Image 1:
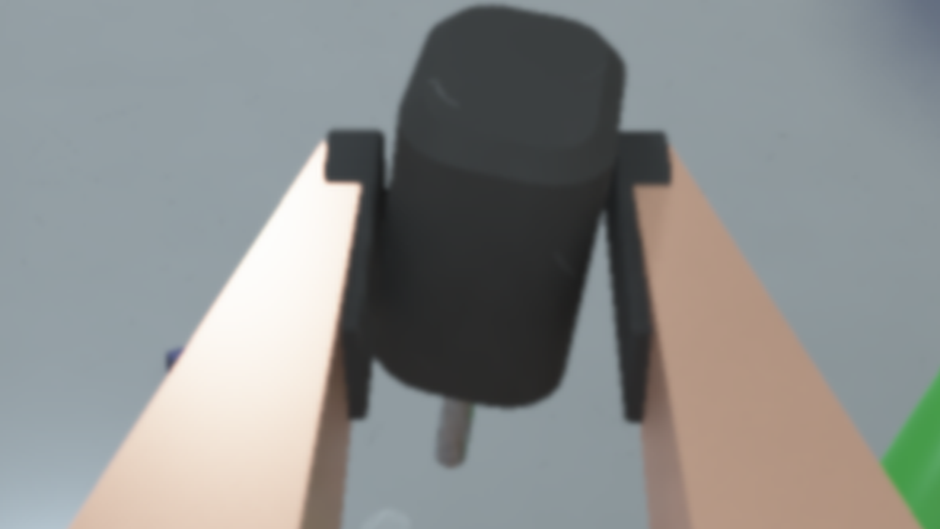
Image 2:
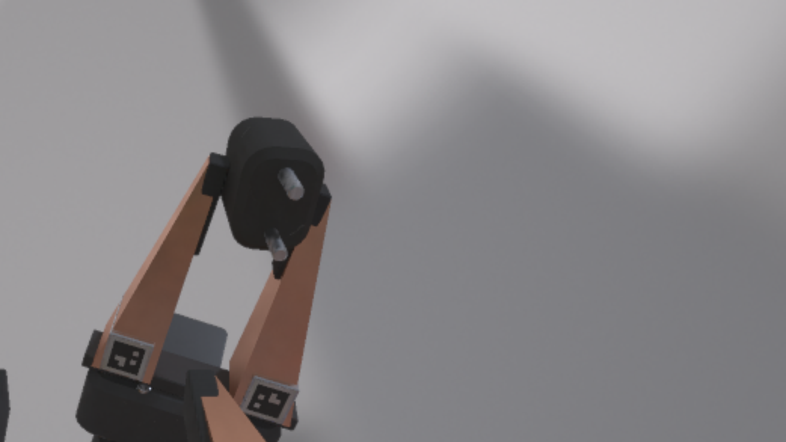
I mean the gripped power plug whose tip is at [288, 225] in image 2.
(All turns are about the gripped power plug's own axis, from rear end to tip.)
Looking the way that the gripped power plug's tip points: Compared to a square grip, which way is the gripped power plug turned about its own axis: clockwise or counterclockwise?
Clockwise

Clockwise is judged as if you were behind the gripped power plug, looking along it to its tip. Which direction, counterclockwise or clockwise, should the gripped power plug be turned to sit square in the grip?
Counterclockwise

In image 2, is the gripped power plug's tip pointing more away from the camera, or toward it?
Toward
